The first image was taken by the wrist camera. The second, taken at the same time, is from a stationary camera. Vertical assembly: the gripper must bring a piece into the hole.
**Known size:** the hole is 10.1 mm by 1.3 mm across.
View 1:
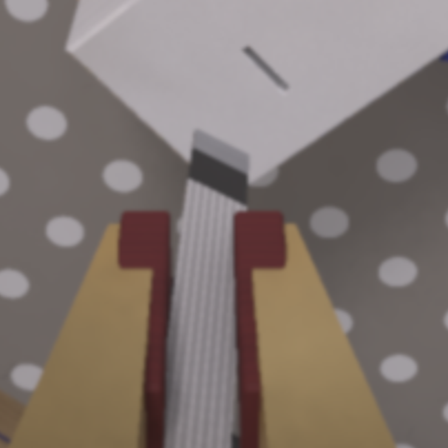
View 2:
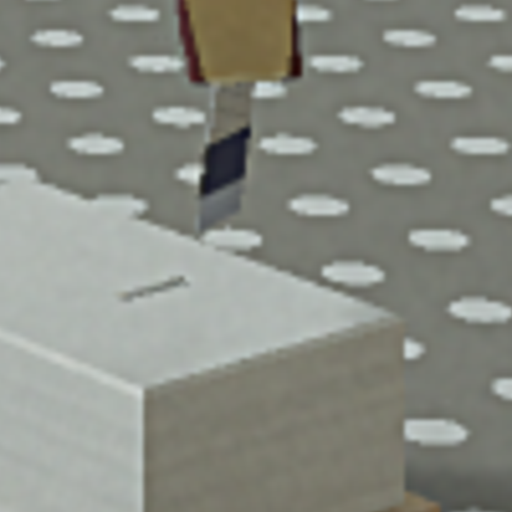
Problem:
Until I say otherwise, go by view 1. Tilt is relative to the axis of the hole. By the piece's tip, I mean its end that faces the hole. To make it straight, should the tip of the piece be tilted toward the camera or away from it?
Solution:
The tip should be tilted 6° away from the camera.
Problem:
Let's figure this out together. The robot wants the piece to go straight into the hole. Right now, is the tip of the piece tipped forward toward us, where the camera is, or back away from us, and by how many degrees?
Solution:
Forward toward us, 6 degrees.
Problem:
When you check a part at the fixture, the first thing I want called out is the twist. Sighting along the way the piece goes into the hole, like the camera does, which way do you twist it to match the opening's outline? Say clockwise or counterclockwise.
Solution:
clockwise
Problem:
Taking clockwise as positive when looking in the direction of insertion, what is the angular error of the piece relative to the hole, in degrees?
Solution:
-17°
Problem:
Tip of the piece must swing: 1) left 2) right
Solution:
1
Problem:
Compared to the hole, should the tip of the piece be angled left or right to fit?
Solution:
Left.
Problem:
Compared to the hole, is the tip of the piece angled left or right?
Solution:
Right.
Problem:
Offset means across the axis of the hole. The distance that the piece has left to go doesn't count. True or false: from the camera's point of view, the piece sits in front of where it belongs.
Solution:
False
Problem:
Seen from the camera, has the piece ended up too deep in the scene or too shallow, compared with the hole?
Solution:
Too deep
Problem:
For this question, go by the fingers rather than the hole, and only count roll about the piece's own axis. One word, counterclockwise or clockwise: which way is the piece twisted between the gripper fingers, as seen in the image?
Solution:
clockwise
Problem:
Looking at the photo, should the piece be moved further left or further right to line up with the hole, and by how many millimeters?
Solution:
Further right, 7 mm
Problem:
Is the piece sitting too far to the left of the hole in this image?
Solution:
Yes
